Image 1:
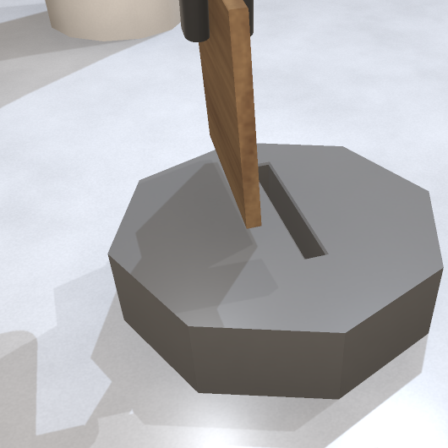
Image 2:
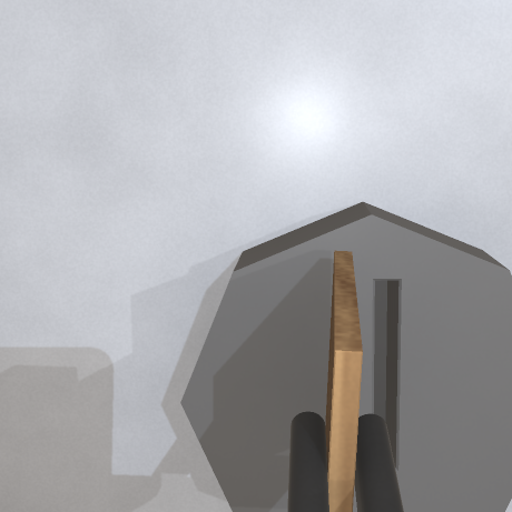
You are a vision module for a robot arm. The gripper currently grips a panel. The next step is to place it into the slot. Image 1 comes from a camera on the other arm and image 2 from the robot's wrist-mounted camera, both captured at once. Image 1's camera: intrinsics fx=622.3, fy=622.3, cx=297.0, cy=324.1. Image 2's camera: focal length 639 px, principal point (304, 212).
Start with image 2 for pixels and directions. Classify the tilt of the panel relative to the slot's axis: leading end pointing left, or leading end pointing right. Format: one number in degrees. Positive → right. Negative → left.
3

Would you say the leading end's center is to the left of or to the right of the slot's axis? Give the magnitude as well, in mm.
Left, 9.3 mm

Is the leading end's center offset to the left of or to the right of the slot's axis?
Left

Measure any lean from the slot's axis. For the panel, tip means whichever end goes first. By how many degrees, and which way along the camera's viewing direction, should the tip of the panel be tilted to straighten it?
3° away from the camera

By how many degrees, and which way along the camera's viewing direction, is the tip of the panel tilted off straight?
3° toward the camera

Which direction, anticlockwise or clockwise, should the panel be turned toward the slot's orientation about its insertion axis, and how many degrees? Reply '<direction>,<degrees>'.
anticlockwise,3

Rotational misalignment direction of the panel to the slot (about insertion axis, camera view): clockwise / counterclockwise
clockwise

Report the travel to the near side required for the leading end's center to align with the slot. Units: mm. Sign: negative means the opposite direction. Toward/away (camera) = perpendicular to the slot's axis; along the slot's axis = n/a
-12.0

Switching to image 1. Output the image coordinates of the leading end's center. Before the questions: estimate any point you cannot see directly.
(233, 177)

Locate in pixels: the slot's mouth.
(285, 205)

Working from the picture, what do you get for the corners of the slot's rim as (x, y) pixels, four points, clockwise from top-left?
(250, 165), (268, 163), (325, 253), (305, 257)

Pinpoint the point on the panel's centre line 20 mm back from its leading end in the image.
(227, 110)

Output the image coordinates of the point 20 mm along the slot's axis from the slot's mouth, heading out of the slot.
(285, 138)

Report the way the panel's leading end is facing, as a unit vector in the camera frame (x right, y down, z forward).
[0.00, 0.67, 0.75]

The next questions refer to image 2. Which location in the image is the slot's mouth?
(386, 377)

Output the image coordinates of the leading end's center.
(337, 347)

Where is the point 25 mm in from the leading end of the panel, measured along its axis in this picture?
(338, 401)

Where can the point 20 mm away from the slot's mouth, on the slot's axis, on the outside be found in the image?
(397, 416)

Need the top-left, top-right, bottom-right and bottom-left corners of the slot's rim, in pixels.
(375, 281), (399, 281), (396, 469), (373, 469)

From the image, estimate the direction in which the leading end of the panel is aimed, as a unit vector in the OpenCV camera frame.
[0.04, -0.20, 0.98]

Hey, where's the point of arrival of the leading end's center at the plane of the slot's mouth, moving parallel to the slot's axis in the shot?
(336, 338)

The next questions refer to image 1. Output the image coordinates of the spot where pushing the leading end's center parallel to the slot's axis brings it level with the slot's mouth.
(234, 195)

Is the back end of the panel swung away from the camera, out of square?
No

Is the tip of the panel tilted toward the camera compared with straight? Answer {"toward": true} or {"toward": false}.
{"toward": false}

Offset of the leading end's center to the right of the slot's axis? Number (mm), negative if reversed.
-13.9

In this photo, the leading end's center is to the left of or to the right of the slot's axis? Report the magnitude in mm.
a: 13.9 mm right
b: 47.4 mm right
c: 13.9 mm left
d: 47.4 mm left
c
